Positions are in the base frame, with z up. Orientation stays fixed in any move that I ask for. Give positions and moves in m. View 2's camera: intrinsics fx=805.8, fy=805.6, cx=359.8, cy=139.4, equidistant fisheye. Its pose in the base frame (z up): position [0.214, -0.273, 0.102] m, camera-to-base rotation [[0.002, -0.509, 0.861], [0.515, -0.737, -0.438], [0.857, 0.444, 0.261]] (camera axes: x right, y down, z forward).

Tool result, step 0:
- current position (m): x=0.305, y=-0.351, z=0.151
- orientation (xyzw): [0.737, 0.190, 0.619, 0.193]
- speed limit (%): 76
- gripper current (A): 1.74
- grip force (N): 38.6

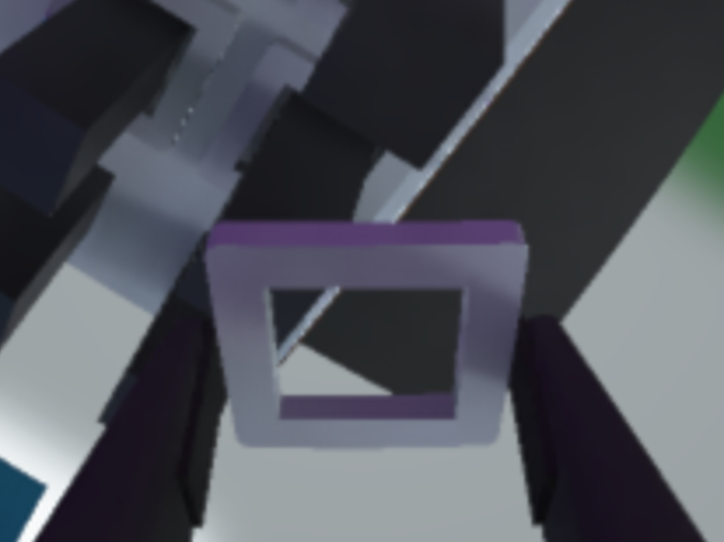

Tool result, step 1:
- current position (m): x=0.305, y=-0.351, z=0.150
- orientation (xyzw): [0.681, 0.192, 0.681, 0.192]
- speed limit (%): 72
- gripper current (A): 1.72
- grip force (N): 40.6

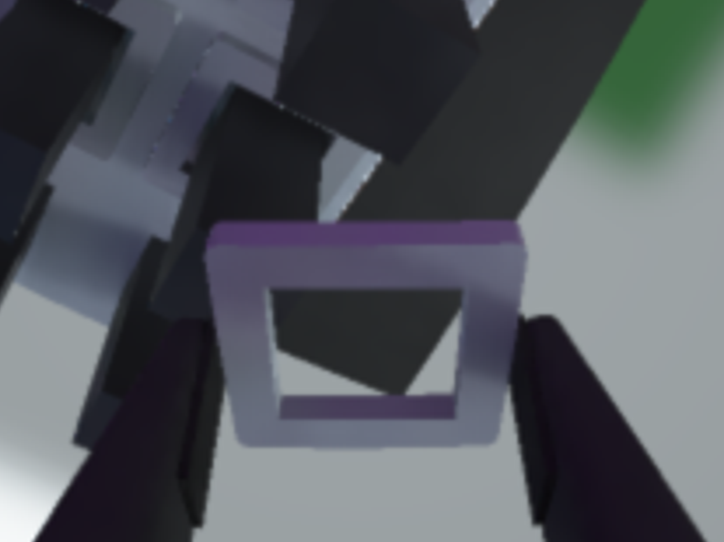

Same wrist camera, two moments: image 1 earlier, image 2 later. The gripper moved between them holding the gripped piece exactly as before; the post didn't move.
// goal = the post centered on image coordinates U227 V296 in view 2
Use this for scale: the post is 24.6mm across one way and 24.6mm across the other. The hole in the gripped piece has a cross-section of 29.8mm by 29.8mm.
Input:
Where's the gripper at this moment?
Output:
x=0.305, y=-0.351, z=0.150

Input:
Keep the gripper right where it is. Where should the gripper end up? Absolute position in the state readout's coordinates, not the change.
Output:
x=0.305, y=-0.351, z=0.150

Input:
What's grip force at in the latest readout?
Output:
40.6 N

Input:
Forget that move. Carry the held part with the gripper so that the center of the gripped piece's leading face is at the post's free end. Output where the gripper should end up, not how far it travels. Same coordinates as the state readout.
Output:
x=0.328, y=-0.375, z=0.133
